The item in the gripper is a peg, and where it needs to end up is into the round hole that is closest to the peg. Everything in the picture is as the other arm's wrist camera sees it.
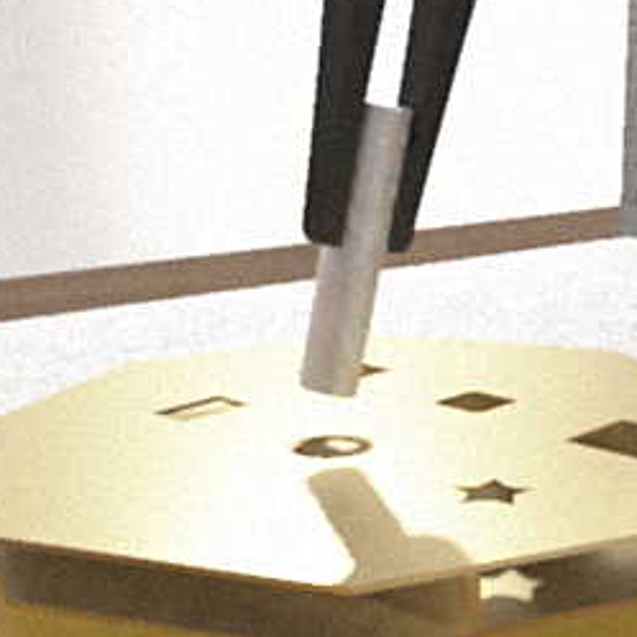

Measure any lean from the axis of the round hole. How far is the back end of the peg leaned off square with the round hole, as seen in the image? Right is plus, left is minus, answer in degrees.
13°
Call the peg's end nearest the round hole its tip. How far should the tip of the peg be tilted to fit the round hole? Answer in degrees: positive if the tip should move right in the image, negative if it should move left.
+13°
